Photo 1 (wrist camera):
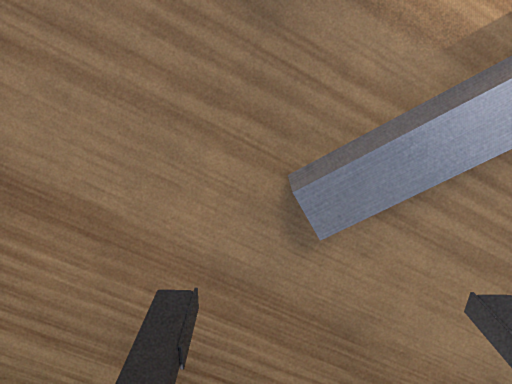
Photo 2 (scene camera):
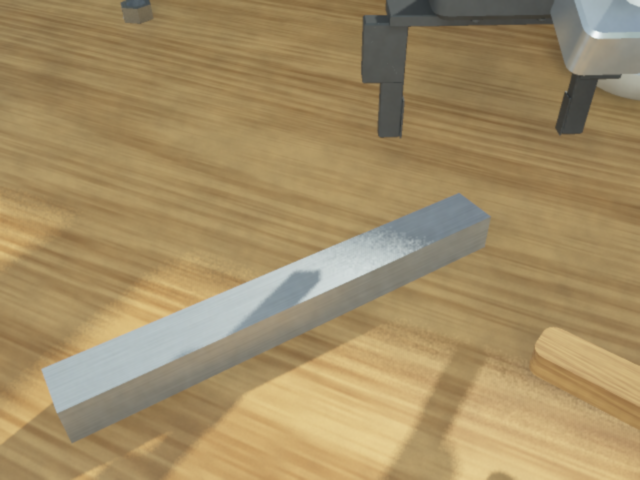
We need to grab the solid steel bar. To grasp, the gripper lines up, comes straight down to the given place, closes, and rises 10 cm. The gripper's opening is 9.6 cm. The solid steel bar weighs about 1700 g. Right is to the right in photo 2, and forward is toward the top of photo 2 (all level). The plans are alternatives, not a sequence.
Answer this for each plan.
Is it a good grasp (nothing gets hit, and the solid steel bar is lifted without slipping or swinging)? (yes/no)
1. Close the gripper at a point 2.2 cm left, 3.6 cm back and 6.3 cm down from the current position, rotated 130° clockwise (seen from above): no
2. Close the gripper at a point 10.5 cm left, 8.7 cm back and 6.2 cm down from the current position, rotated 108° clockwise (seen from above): no
